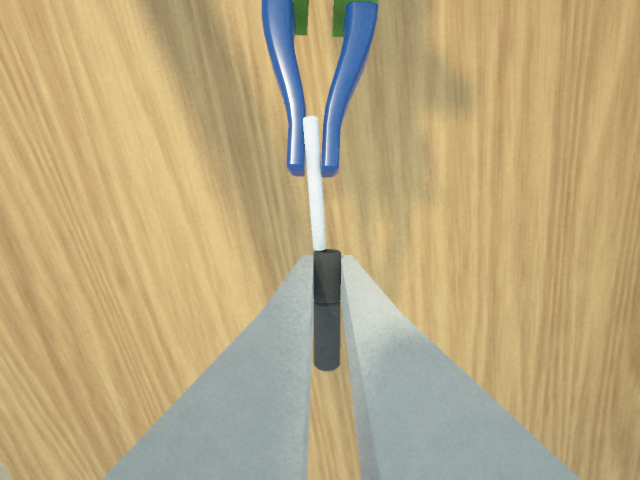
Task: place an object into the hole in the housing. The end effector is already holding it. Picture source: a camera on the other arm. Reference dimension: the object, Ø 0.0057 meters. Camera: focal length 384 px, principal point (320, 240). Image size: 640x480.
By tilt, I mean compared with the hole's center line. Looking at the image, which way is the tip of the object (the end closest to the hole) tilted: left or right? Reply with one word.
right
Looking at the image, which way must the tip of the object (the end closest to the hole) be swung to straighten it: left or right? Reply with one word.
left
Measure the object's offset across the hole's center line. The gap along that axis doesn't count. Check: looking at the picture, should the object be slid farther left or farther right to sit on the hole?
Farther right
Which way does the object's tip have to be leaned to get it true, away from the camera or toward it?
Toward
